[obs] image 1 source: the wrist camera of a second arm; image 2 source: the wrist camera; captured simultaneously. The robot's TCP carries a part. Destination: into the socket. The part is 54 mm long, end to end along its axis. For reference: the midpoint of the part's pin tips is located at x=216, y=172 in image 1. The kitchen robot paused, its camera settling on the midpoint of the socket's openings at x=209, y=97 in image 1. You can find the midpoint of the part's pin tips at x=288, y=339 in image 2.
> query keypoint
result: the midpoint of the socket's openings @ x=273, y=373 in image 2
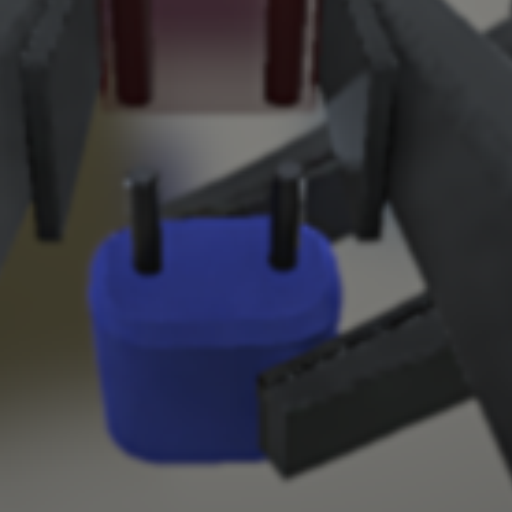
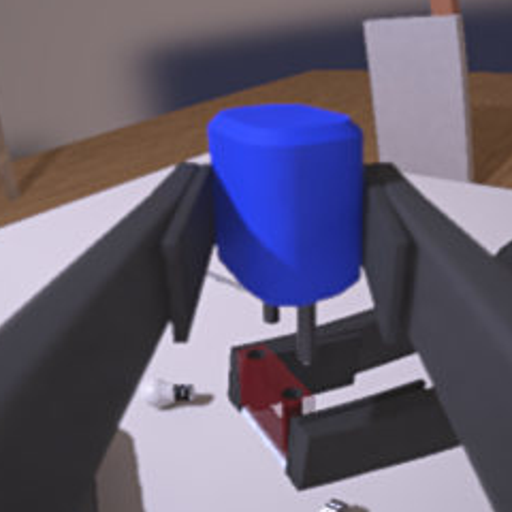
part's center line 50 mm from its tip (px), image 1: x=214, y=397
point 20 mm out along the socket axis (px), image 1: x=209, y=212
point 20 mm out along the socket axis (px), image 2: x=270, y=303
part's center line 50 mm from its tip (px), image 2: x=281, y=132
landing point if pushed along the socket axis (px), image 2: x=289, y=370
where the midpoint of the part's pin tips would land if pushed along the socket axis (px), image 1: x=216, y=114

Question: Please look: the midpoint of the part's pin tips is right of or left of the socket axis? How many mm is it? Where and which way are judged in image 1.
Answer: right, 1.0 mm

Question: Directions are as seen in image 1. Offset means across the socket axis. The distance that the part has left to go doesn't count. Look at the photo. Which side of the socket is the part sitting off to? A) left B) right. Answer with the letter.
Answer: B

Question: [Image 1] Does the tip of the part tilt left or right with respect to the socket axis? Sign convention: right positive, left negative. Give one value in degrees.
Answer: 0

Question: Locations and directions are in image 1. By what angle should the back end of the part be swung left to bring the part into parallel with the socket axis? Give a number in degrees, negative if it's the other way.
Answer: 0

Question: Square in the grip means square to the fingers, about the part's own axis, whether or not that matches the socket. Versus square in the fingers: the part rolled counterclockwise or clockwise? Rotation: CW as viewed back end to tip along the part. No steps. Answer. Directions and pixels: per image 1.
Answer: counterclockwise

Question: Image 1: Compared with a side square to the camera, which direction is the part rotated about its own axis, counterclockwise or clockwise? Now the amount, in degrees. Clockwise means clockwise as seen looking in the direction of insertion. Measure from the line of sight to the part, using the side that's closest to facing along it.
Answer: clockwise, 3°

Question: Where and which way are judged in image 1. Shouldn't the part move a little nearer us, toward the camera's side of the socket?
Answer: No
